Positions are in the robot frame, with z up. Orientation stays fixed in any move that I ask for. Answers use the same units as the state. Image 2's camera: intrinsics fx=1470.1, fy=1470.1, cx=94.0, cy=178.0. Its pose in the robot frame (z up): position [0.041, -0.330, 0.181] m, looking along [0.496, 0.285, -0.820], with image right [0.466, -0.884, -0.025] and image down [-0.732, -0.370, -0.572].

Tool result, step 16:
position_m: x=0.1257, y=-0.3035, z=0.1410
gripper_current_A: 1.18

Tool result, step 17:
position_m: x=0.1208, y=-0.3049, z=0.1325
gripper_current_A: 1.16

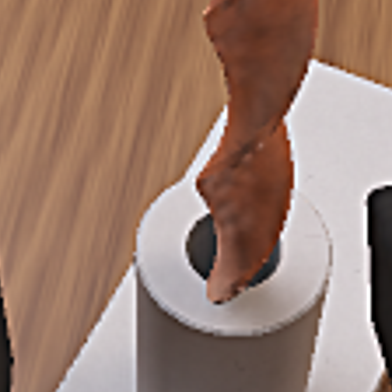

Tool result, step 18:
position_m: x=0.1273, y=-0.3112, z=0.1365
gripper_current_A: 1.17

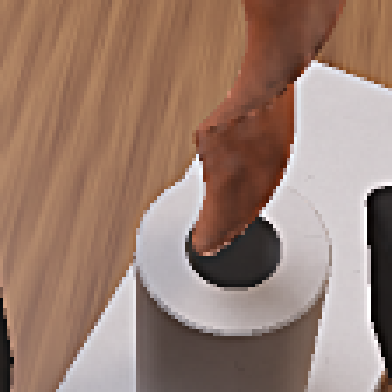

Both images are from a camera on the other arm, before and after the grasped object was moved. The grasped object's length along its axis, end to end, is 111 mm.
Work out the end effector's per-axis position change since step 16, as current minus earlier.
x=0.0016, y=-0.0077, z=-0.0045
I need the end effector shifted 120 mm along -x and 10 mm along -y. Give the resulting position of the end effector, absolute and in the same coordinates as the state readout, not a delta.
x=0.0073, y=-0.3212, z=0.1365
